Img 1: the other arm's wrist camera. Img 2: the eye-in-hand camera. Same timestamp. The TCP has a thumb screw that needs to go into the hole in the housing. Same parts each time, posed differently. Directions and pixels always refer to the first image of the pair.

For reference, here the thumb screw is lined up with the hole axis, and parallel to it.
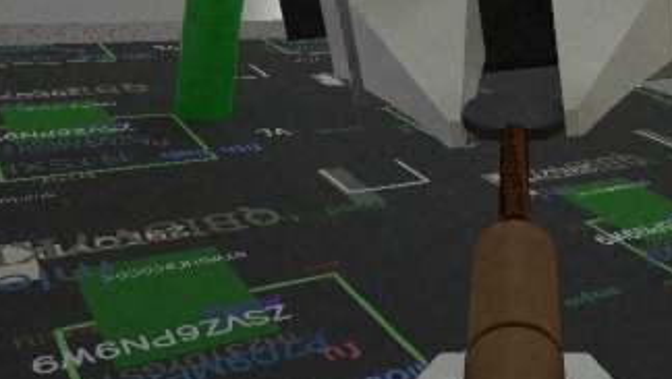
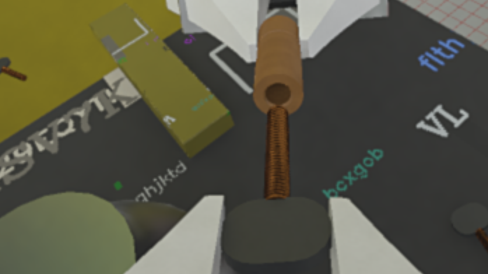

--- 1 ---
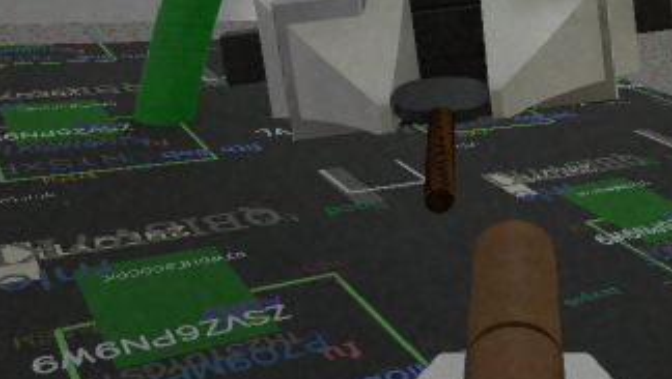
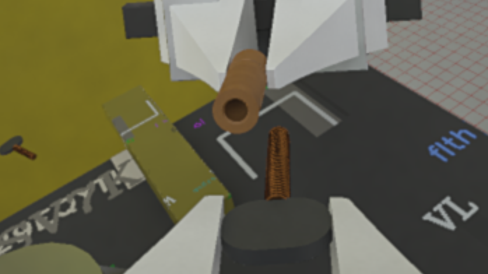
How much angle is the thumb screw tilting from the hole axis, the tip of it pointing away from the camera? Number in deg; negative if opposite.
0
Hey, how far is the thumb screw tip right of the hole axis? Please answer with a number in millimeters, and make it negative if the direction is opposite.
-10
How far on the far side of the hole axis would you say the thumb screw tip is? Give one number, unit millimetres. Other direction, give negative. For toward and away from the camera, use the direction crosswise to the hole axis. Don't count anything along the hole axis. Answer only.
1
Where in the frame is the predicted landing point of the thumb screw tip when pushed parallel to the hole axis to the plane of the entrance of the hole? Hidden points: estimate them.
(431, 255)

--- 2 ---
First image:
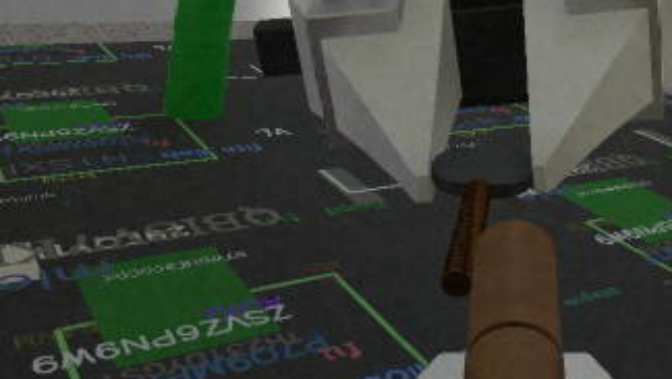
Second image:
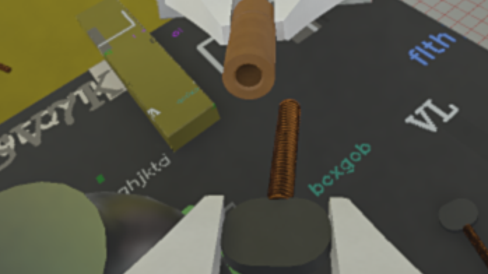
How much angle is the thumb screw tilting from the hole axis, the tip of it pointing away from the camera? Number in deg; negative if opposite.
-3
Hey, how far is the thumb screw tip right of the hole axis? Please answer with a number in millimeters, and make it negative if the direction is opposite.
-7
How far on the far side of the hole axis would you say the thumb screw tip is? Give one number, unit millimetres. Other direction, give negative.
6
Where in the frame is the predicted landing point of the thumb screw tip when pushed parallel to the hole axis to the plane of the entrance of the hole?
(455, 294)

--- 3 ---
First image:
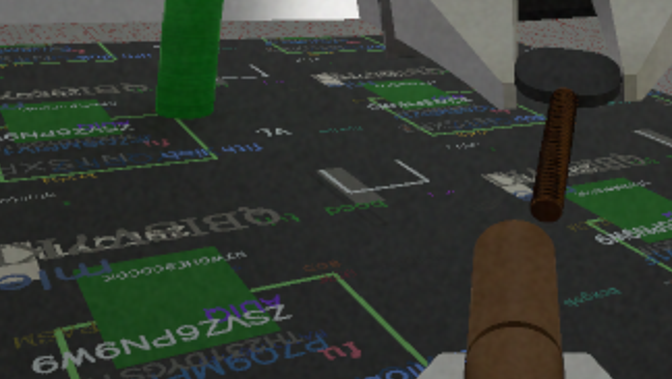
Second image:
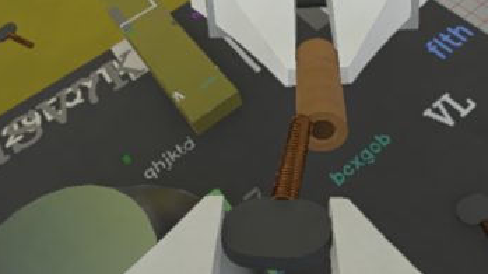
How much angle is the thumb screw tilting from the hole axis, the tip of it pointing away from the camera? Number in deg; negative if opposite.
9
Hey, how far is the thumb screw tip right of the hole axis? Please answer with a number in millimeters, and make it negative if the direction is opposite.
4
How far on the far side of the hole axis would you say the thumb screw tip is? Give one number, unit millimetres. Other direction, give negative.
-4
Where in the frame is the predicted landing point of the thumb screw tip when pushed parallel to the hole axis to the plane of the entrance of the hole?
(546, 223)

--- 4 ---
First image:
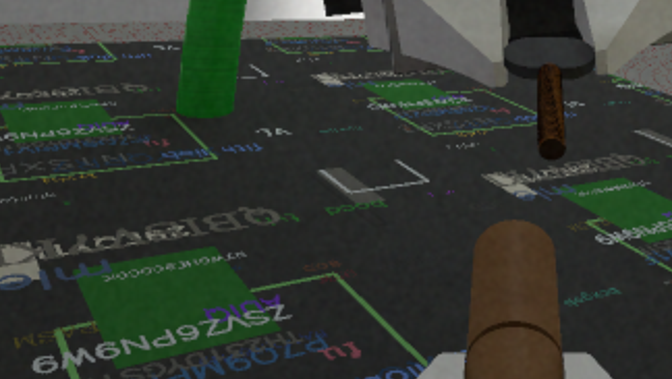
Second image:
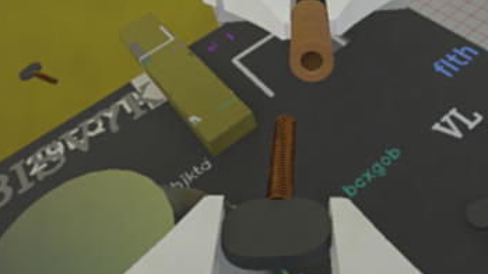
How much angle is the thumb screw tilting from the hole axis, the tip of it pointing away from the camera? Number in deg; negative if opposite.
3
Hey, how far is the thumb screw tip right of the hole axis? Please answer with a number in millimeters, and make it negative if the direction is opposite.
5
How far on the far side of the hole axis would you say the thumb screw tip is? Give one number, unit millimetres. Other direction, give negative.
0
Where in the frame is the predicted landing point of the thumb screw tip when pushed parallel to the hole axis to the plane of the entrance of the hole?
(559, 251)

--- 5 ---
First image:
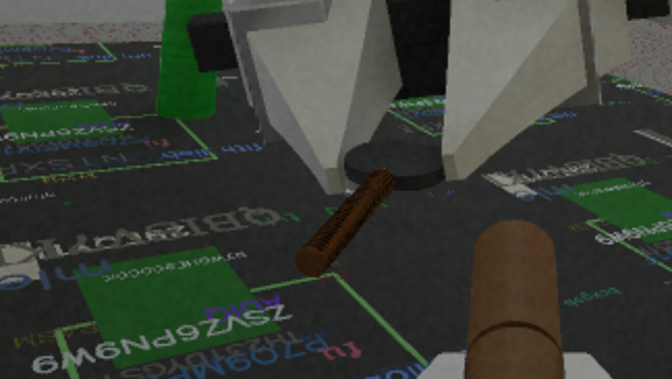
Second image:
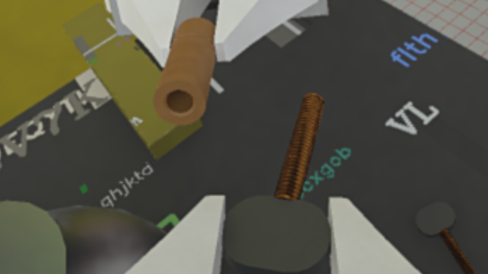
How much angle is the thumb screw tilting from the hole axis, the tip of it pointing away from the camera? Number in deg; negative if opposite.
-4
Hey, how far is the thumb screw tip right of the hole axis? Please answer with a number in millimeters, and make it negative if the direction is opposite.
-23
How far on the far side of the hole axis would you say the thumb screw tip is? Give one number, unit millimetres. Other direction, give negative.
6
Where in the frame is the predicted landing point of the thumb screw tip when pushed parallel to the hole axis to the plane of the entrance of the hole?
(308, 267)
